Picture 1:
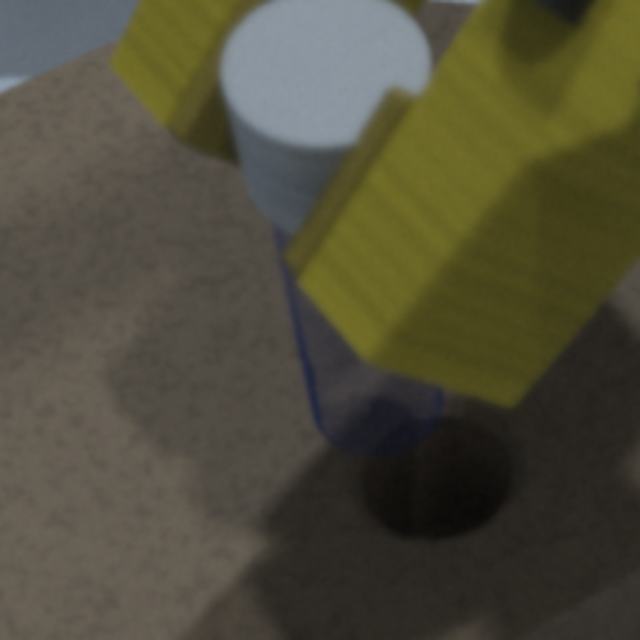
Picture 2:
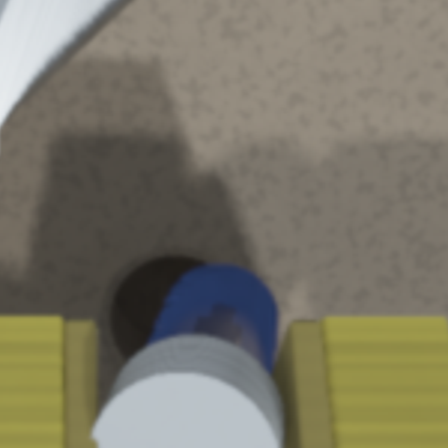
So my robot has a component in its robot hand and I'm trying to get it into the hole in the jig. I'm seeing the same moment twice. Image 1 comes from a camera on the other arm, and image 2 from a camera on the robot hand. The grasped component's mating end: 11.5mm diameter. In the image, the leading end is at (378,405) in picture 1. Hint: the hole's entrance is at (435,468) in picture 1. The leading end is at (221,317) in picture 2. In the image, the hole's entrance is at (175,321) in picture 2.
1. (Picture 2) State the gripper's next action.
Tilt the component's rear end 7° right, pivoting on its leading end. Shift the component 4.3 mm left and 2.2 mm down in the image. Then slide it straight in.
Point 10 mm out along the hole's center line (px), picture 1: (420,398)
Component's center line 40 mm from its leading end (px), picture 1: (329,86)
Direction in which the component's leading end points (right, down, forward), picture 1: [-0.03, 0.46, 0.89]
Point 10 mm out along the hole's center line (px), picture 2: (179,348)
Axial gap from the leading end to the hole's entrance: 6.3 mm
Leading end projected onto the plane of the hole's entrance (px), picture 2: (217,301)
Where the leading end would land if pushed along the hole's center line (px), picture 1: (388,449)

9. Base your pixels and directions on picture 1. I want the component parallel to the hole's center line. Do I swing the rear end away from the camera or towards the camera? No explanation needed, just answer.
Away

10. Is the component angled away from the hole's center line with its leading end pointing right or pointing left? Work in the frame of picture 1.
Left

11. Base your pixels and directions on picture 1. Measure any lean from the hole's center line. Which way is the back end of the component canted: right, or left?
It's canted right.

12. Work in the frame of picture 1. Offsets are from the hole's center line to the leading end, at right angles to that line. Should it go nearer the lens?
Yes

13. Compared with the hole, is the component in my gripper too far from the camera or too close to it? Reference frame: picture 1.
It's too far from the camera.
